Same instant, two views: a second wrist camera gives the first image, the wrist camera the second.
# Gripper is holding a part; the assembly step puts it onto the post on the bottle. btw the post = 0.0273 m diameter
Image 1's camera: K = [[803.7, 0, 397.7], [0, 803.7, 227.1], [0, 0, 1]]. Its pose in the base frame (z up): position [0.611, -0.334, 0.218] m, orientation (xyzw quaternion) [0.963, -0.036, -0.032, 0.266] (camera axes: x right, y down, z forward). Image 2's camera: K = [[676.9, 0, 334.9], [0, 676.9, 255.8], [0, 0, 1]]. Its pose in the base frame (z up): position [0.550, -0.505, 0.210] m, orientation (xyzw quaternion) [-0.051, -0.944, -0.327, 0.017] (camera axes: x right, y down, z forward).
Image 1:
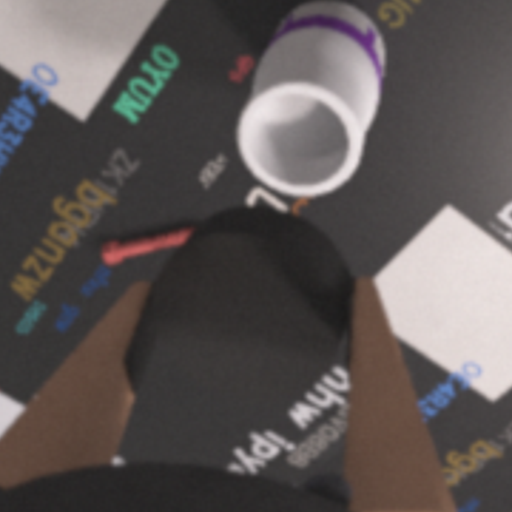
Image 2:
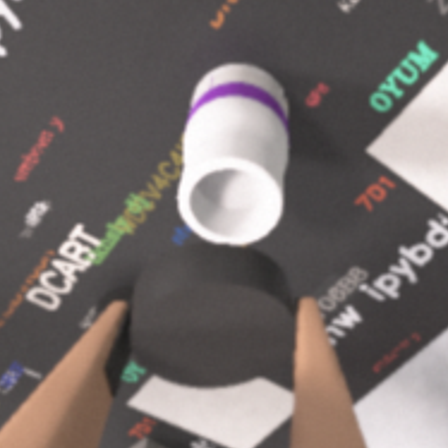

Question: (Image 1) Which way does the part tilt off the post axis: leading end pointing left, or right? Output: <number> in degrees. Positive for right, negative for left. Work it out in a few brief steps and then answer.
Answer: Leading end at [265, 287]
10 mm back along its center line: [248, 316]
If it were straight, that would be at [254, 322]
The difference has a component of 7.6 px left
At about 6.1 px/mm, that's 7.6 / 6.1 = 1.2 mm
Its tail end leans asin(1.2 / 10) = 7° that way, so its leading end points right
Final answer: 7

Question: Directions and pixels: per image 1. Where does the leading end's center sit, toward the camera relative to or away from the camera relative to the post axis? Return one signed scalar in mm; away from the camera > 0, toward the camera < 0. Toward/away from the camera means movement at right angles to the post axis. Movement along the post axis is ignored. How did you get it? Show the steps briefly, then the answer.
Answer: Image 1: leading end at [265, 287], post at [299, 141]
Image 2: leading end at [213, 297], post at [230, 204]
Let g be the gap along the axis, d the offset away from image 1's camera, and s the offset to the right in image 1
s ≈ 2.7 mm
In image 1 it looks 26.1 mm out along the axis: 0.45 g + 0.89 d - 0.02 s = 26.1
In image 2 it looks 19.6 mm out along the axis: 0.56 g - 0.82 d - 0.14 s = 19.6
Solving: g = 45.2 mm, d = 6.5 mm
Final answer: 6.5
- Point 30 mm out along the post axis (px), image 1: [275, 209]
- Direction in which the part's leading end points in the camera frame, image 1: [0.13, -0.42, 0.90]
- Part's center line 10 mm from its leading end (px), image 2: [215, 334]
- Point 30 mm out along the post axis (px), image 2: [223, 276]
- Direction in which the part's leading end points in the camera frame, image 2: [-0.16, -0.69, 0.71]
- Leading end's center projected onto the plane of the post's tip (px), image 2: [227, 181]
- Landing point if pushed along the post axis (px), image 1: [302, 170]

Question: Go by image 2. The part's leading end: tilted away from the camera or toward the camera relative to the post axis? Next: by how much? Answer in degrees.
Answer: Toward, 5°

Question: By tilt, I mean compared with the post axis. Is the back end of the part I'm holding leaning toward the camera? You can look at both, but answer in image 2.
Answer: No.
